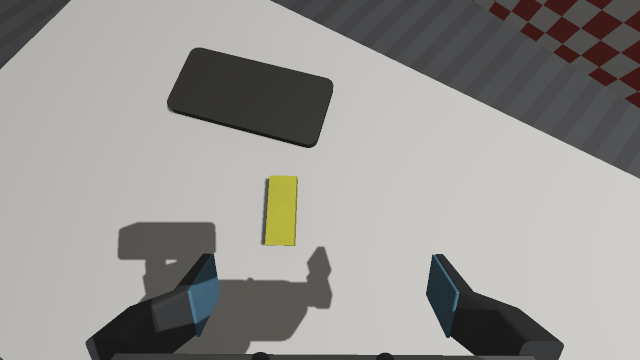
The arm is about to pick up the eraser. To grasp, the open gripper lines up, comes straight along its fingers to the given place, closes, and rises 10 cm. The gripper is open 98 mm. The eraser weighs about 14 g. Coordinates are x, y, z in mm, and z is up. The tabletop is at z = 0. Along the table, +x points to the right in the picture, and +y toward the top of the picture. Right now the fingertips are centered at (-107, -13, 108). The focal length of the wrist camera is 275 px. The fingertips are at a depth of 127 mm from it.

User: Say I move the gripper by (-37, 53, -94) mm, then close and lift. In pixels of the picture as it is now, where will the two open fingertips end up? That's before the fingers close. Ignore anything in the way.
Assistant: (220, 199) and (336, 199)

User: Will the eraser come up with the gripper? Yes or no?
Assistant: Yes

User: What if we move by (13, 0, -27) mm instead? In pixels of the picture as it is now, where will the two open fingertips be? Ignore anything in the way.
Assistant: (258, 270) and (434, 271)

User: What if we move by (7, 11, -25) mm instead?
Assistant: (248, 250) and (422, 250)
